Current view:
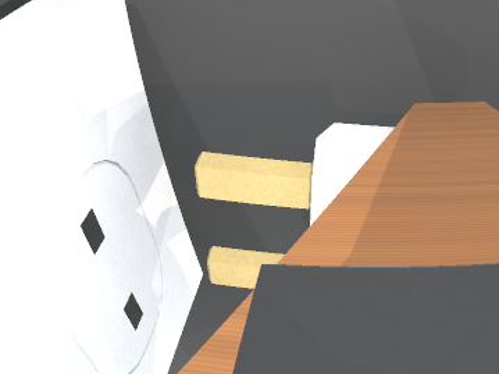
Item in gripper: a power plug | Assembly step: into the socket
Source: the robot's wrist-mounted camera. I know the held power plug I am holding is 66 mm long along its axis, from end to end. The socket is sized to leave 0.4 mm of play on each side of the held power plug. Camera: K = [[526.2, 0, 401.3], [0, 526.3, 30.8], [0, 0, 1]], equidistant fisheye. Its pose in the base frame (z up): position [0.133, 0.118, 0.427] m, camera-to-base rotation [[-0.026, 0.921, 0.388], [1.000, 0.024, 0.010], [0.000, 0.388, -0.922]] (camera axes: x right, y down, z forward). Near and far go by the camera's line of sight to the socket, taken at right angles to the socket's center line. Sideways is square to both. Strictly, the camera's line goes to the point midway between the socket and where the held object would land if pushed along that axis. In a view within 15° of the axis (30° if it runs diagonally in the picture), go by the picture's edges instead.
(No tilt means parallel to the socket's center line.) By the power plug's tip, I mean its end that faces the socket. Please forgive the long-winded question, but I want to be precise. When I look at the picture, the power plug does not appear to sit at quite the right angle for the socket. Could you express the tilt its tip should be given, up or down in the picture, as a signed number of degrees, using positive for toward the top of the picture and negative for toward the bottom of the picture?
-3°
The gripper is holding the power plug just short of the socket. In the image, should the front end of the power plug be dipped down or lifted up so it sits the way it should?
down
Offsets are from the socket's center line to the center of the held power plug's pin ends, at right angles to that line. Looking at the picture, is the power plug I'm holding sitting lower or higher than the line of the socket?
higher
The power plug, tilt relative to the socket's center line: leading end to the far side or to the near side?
near side
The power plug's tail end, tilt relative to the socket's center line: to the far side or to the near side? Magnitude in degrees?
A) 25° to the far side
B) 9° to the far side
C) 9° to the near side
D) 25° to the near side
B
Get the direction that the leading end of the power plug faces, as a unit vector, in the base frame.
[-0.10, -0.99, 0.07]
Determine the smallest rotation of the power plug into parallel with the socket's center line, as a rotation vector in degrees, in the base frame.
[4, 0, 9]
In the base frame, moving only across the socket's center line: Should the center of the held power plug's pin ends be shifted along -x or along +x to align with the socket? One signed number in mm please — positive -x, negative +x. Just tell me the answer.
-8.6
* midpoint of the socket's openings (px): (114, 274)
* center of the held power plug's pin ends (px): (203, 223)
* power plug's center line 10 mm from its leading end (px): (260, 229)
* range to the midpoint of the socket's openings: 10.4 cm
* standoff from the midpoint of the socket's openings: 18.3 mm
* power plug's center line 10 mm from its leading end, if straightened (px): (258, 226)
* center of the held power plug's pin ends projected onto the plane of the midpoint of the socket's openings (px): (114, 213)
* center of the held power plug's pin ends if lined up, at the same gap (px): (203, 287)
